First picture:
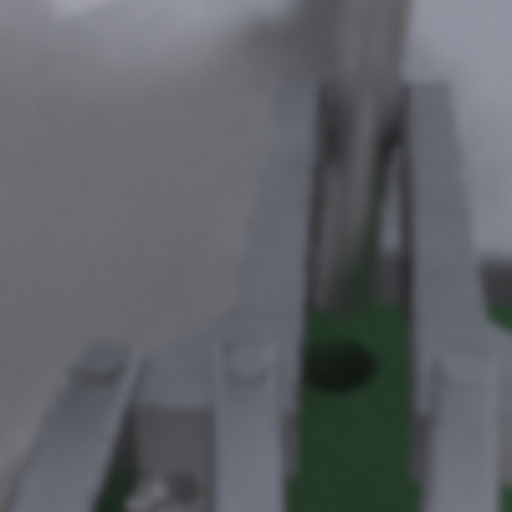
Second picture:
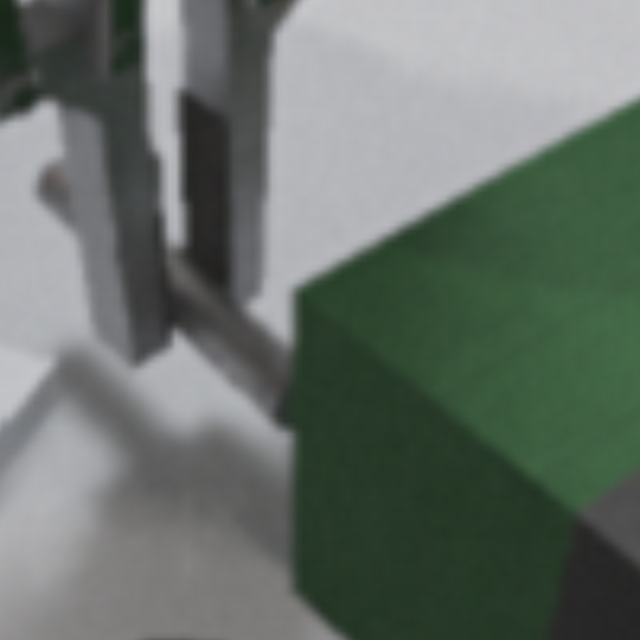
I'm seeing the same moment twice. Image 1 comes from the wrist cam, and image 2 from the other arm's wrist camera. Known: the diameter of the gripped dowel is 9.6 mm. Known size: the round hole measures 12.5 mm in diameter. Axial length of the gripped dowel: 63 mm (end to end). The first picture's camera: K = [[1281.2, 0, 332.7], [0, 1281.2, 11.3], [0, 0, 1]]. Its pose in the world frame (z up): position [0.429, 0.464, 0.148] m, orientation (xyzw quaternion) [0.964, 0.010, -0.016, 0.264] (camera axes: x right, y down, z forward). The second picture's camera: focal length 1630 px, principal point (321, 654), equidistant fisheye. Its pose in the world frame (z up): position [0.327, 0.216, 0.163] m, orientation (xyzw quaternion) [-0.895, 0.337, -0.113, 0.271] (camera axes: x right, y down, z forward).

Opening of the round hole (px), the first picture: (336, 360)
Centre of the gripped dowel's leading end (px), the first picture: (343, 294)
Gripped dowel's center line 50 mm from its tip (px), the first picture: (378, 4)
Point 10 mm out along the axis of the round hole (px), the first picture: (337, 313)
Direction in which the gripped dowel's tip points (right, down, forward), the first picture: [-0.09, 0.87, 0.48]
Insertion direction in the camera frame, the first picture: [-0.01, 0.86, 0.51]
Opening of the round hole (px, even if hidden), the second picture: (372, 475)
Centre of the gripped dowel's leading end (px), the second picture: (301, 402)
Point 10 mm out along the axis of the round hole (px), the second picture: (321, 432)
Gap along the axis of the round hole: 15.1 mm
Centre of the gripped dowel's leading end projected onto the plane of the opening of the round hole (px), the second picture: (378, 465)
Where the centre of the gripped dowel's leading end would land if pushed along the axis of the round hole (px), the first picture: (342, 366)

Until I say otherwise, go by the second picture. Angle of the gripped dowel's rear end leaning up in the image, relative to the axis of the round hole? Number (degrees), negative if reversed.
2.6

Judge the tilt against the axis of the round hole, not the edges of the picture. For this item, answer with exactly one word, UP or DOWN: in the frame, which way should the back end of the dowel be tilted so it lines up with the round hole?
DOWN

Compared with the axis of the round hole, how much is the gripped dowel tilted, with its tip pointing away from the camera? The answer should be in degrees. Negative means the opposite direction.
-4.1

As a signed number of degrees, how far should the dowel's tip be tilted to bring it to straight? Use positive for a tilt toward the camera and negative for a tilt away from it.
-4.1°

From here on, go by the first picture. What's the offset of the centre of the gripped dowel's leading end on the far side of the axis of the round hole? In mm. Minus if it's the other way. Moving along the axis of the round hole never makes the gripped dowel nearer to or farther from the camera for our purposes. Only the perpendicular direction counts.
-1.2
